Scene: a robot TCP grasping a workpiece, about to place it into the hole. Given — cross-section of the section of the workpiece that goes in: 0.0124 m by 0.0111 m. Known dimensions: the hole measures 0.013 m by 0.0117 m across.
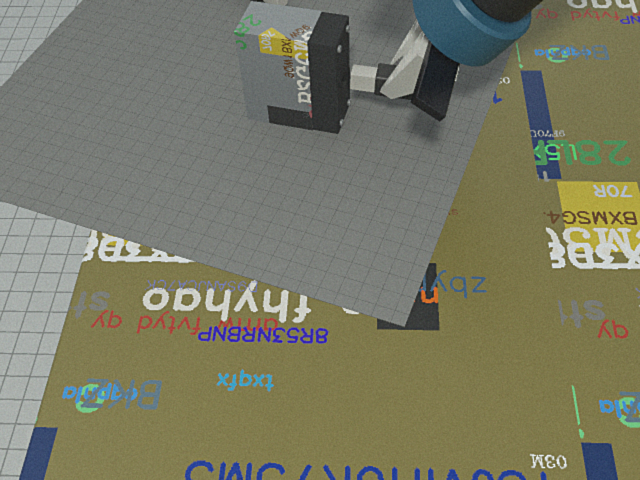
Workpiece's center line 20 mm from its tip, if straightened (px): x=382, y=80
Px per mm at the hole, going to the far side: 0.3
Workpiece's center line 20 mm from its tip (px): x=383, y=79
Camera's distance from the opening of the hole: 50.7 cm
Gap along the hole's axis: 5 mm
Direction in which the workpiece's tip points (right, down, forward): [-0.98, -0.16, 0.11]

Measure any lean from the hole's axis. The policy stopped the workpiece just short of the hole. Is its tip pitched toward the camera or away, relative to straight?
Its tip is pitched toward the camera.
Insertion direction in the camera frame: [-0.96, -0.19, 0.20]
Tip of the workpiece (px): x=351, y=75

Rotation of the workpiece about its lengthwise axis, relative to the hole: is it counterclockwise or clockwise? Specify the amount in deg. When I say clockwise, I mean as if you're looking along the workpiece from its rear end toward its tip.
Counterclockwise, 3.8 deg

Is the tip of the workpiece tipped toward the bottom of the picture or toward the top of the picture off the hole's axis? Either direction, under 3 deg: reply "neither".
neither

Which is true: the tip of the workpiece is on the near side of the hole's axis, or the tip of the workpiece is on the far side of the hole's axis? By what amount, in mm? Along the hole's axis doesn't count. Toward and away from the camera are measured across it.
Unclear from this view: somewhere between 13 mm to the near side and 1 mm to the far side. I'd look again from closer, or from another side.
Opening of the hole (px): x=344, y=82
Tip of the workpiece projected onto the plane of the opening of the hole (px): x=344, y=74
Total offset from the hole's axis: 5 mm
